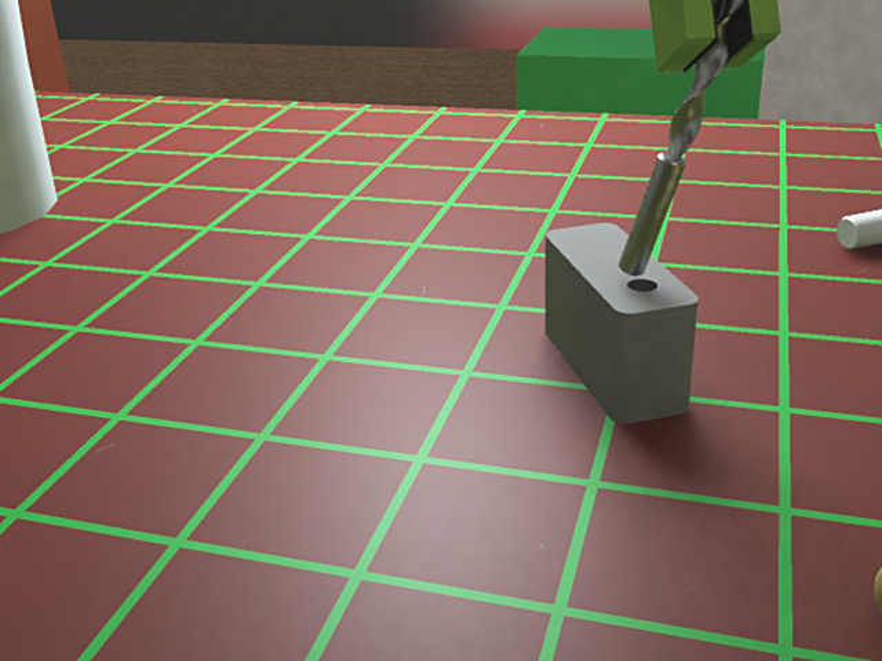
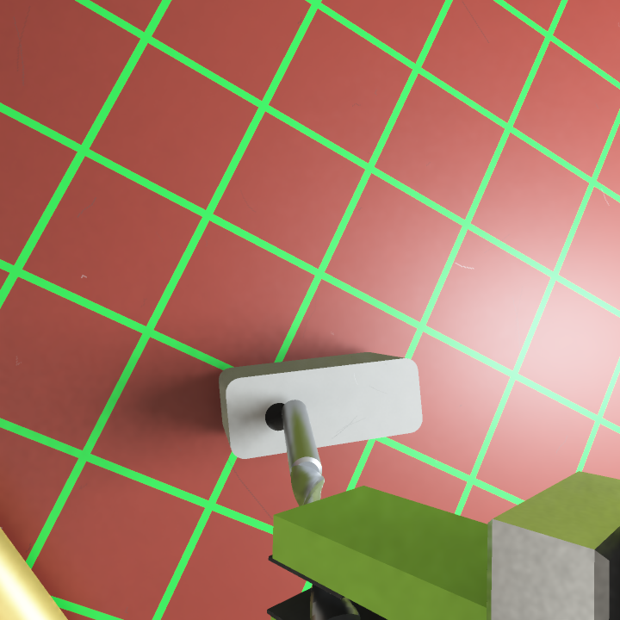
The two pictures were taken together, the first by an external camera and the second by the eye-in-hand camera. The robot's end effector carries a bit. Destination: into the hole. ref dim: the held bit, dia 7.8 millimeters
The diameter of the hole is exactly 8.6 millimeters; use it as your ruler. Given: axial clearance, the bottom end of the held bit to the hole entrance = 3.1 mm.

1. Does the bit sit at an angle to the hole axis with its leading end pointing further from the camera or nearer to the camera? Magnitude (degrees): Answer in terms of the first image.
Further, 1°
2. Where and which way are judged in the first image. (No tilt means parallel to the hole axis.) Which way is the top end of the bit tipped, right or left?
It's tipped right.
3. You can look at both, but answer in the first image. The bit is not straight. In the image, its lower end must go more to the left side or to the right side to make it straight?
right
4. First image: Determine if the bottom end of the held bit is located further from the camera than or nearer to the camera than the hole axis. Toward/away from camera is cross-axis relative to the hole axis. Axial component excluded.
Further
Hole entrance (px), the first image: (642, 285)
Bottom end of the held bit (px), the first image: (630, 270)
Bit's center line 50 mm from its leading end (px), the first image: (692, 107)
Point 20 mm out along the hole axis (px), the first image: (646, 219)
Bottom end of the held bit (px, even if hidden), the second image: (294, 410)
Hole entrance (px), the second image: (278, 416)
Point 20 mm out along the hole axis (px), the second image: (291, 430)
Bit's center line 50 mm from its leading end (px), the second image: (313, 510)
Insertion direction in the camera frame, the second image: [-0.24, 0.02, 0.97]
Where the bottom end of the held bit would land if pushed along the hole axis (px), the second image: (292, 408)
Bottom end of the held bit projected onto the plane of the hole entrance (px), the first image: (629, 280)
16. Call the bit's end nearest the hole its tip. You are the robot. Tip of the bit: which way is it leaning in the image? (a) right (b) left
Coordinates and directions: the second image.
a
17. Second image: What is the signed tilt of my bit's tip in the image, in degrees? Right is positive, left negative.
7°
